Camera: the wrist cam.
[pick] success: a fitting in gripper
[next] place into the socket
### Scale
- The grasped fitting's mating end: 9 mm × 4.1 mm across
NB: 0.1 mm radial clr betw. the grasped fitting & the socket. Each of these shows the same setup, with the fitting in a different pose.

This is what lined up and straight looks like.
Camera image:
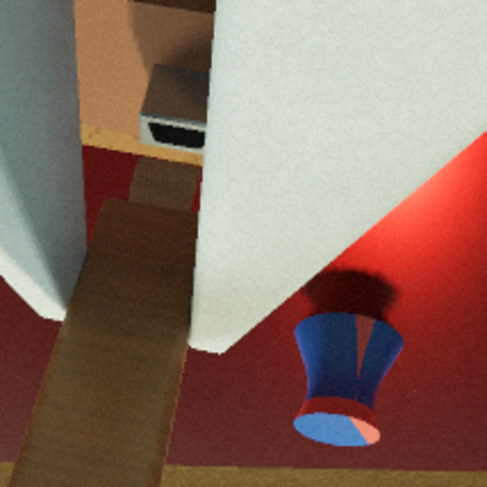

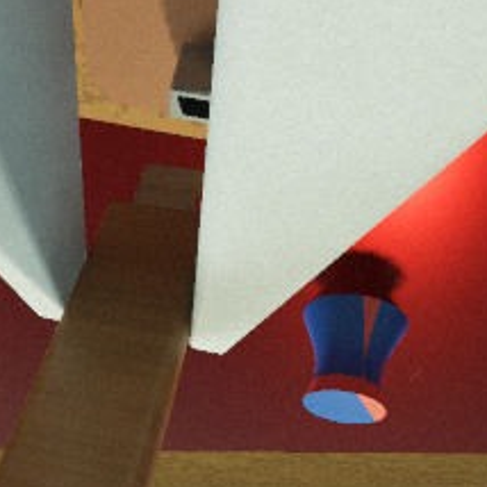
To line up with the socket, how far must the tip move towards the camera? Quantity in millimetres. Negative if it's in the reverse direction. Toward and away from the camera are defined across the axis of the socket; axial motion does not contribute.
-3.9

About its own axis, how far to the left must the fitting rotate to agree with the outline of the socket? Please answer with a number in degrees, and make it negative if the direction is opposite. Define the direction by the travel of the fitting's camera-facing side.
-8

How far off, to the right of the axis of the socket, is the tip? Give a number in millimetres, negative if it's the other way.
-1.7

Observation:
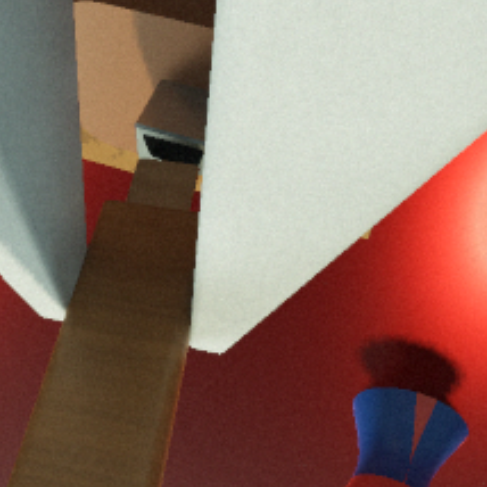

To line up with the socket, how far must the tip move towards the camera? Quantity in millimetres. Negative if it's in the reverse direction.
1.7

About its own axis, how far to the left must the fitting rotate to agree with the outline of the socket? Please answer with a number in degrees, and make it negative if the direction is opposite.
1

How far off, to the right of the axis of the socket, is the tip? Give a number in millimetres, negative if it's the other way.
0.7

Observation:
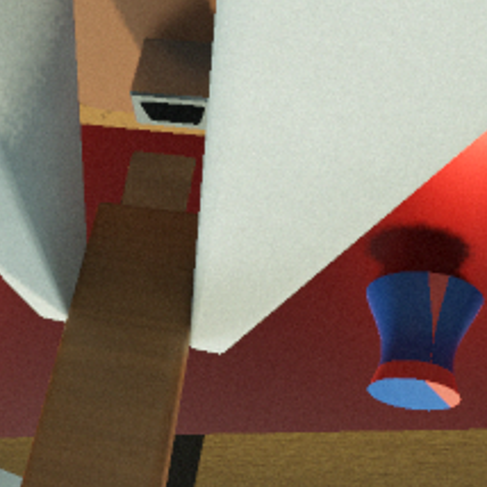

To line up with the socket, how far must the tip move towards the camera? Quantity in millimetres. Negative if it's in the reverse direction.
2.1

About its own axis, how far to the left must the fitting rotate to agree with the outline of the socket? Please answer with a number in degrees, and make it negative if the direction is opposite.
0

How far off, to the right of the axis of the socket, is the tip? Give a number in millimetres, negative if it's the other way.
0.6

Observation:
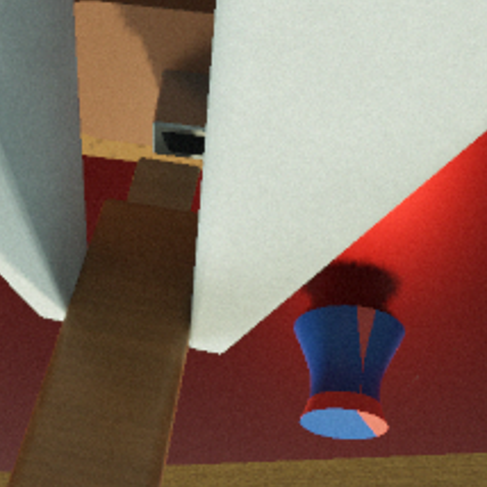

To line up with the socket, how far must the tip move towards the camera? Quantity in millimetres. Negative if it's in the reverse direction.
4.4

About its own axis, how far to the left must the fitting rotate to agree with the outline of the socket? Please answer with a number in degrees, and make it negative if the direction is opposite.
-3

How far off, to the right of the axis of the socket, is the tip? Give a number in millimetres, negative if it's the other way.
-2.8
